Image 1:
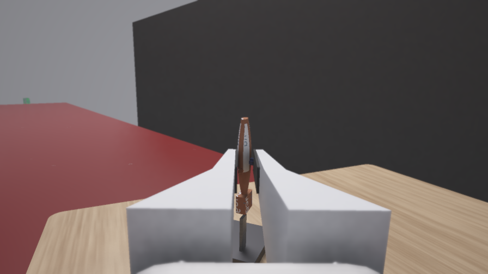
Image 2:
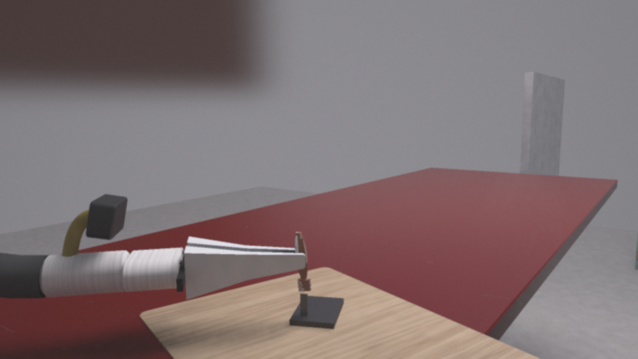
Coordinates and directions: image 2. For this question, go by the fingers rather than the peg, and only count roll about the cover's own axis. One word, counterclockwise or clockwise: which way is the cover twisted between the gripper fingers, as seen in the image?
clockwise

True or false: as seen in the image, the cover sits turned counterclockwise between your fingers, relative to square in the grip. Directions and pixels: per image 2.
False

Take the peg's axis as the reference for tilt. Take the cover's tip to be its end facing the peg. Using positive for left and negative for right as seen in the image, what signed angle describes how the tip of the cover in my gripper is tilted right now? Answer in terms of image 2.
-5°

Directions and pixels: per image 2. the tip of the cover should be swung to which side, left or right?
left
